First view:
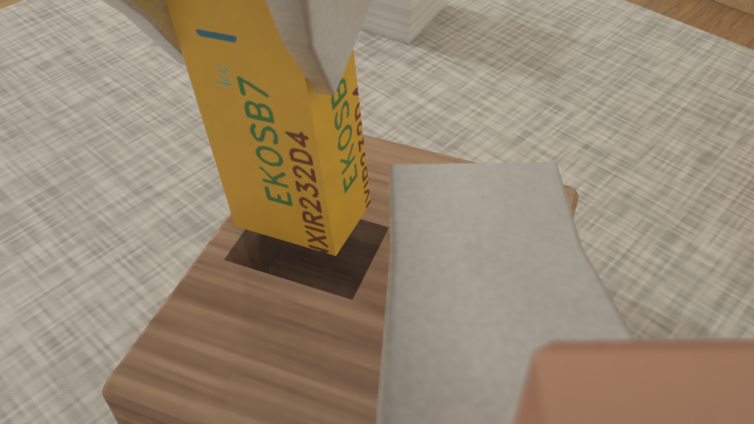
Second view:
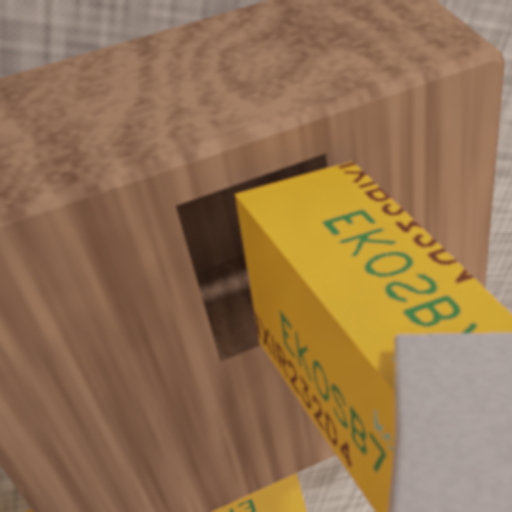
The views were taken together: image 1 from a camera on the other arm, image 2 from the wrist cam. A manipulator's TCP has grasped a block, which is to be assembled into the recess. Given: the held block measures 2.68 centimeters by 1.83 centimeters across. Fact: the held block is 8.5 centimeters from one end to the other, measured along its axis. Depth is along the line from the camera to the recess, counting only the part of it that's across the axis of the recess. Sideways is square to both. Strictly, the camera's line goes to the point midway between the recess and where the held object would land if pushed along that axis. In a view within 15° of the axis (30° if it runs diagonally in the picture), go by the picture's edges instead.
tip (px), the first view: [303, 215]
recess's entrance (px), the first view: [308, 243]
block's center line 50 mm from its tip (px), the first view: [263, 23]
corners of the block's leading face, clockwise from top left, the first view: [274, 178], [370, 203], [335, 256], [235, 226]
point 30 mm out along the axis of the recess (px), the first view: [299, 145]
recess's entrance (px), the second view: [269, 265]
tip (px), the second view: [302, 256]
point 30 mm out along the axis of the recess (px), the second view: [356, 389]
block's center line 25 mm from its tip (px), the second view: [379, 348]
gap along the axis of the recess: 4.3 mm
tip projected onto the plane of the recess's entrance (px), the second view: [291, 241]
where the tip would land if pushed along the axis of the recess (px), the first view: [304, 227]
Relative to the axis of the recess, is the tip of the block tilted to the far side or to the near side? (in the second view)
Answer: far side
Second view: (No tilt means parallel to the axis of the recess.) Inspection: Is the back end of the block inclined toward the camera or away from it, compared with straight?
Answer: The back end is inclined 5° toward the camera.
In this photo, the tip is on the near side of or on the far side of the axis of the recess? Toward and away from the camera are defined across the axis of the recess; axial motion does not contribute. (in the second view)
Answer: near side
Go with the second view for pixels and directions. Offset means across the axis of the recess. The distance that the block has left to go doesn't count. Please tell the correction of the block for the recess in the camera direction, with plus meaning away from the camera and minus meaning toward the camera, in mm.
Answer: +1.3 mm
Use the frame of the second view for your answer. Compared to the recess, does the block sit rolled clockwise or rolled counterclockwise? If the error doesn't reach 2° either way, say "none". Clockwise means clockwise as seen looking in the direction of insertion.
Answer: clockwise
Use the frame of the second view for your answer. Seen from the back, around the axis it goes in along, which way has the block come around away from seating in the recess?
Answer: Clockwise
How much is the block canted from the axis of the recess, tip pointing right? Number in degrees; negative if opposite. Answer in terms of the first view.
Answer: 4
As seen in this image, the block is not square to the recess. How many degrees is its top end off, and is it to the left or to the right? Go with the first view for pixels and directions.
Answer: 4 degrees, to the left
